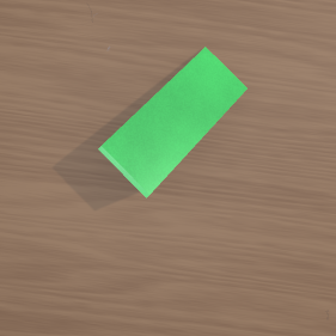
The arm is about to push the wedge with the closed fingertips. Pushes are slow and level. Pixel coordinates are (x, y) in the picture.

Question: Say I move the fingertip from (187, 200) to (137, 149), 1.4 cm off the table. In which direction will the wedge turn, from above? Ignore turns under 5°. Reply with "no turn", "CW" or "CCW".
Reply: CW
